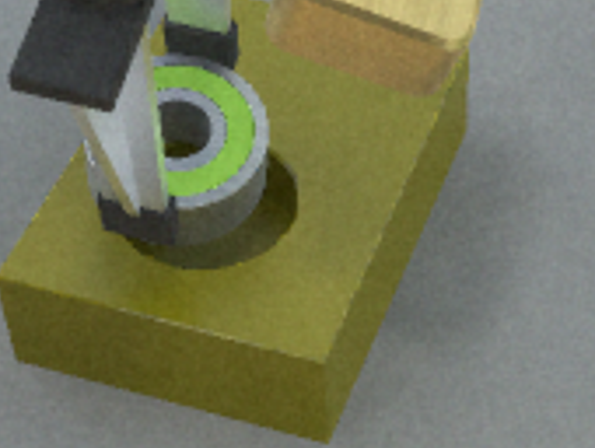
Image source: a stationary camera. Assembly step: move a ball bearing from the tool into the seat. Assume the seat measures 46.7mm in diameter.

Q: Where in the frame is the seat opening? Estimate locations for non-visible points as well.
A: (208,199)
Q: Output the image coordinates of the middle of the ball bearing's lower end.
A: (177,169)
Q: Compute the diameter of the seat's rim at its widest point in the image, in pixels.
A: 180
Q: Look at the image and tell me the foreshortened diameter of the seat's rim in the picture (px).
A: 129
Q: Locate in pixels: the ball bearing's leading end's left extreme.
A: (87,177)
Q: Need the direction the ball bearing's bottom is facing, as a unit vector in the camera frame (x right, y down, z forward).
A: [-0.15, 0.50, 0.85]
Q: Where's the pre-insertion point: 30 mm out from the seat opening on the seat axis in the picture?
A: (197,117)
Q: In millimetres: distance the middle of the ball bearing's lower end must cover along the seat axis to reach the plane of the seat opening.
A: 5.6 mm
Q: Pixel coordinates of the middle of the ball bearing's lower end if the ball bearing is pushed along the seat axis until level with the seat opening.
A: (179,183)
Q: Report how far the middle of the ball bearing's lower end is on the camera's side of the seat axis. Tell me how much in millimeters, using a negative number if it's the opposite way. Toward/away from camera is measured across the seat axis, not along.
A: -6.9
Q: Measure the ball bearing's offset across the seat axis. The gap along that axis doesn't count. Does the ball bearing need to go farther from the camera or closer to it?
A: Closer to the camera, by 6.9 mm.
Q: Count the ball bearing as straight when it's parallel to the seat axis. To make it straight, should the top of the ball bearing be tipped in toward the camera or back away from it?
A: It should be tipped 13 degrees back away from the camera.
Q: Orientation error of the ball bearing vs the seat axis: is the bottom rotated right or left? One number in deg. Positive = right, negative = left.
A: -4
